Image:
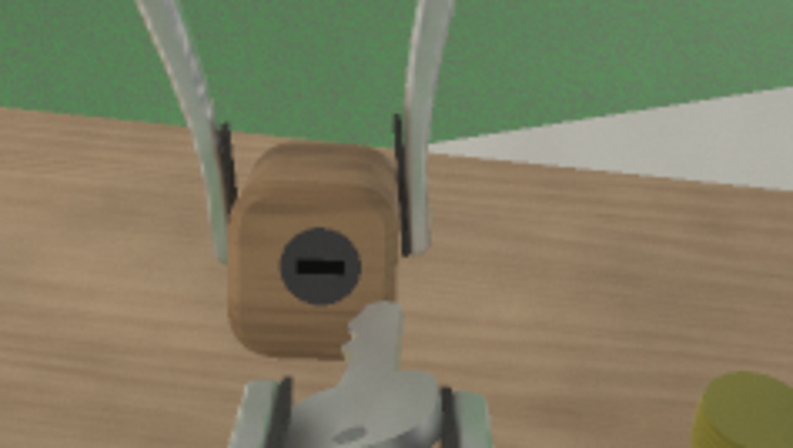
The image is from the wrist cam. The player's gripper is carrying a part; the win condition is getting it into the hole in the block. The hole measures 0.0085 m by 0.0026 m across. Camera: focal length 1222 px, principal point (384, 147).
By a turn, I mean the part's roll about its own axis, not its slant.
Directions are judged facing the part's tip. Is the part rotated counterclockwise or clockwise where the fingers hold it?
clockwise

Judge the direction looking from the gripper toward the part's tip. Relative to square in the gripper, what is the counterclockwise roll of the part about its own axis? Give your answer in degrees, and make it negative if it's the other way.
20

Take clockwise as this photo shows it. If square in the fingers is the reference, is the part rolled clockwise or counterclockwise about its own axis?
counterclockwise

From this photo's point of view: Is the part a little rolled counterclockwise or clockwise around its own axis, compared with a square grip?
counterclockwise
